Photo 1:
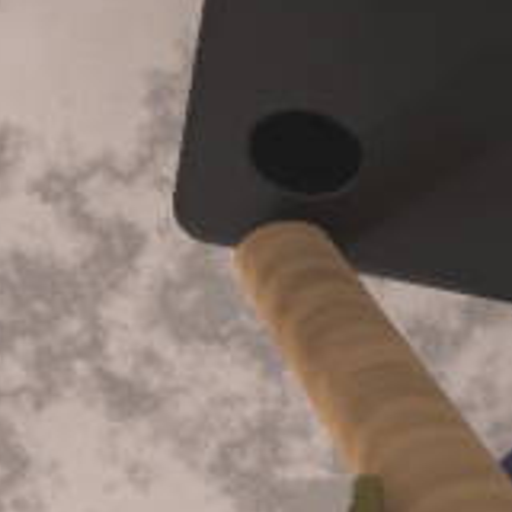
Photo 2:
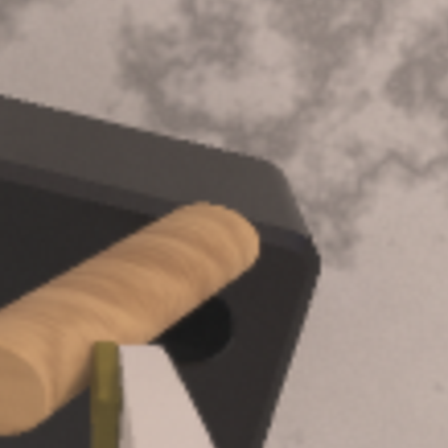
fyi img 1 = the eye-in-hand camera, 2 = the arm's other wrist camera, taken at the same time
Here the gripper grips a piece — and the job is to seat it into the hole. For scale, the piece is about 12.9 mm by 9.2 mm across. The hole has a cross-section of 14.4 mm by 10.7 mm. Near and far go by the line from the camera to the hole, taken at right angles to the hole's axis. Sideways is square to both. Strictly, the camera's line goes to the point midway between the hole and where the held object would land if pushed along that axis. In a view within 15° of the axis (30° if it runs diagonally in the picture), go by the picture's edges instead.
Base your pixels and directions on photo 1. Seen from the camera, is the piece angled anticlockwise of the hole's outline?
Yes

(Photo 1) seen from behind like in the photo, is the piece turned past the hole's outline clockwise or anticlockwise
anticlockwise

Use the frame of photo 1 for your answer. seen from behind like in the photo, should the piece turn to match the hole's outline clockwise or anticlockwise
clockwise

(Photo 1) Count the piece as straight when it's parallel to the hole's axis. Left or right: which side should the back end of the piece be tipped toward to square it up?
Left

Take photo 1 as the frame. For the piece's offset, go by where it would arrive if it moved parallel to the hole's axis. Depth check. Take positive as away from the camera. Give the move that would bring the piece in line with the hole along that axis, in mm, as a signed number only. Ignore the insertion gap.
-12
